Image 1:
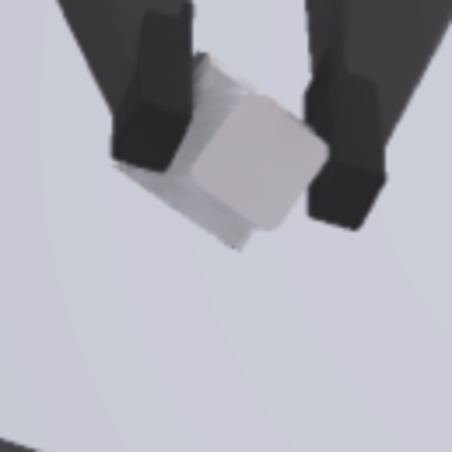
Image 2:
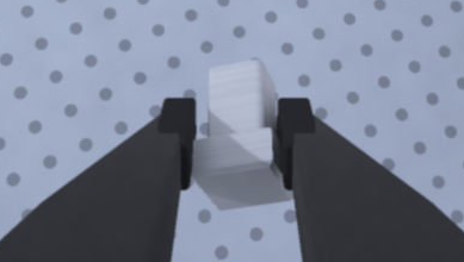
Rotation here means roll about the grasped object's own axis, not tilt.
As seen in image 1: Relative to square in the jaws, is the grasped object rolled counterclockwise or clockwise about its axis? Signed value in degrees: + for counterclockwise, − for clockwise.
-18
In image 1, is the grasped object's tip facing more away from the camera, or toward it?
Toward
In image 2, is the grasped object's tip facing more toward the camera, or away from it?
Away
